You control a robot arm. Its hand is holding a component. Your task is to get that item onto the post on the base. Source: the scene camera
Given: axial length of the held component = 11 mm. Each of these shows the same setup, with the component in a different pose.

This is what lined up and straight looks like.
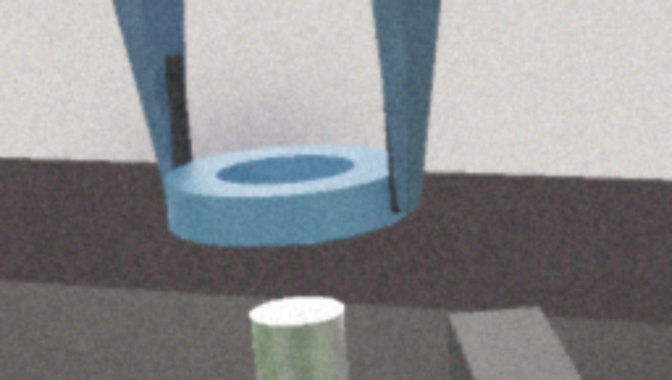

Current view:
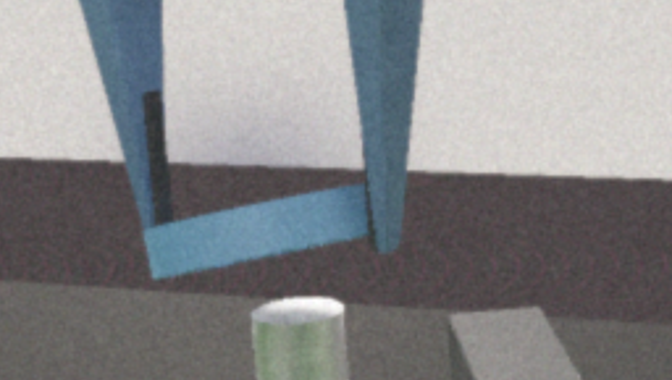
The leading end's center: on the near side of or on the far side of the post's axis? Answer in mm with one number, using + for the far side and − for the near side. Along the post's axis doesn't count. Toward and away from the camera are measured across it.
-4.4
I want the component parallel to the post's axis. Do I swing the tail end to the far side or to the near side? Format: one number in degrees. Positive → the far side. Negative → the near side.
-14
